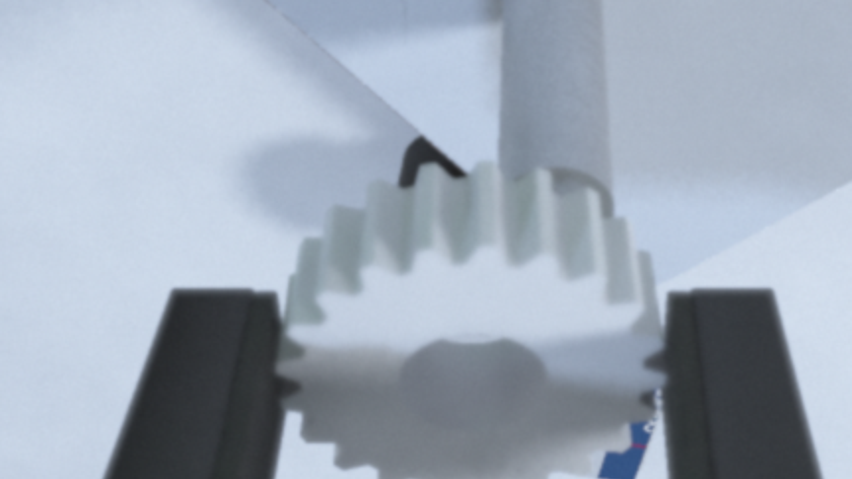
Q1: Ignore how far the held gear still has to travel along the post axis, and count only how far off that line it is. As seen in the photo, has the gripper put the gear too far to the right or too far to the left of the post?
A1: It has put it too far to the left.
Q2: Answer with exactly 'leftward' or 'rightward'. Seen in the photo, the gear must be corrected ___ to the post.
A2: rightward
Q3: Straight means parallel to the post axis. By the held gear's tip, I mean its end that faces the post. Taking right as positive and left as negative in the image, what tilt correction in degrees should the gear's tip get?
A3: 2°
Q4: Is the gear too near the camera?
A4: Yes
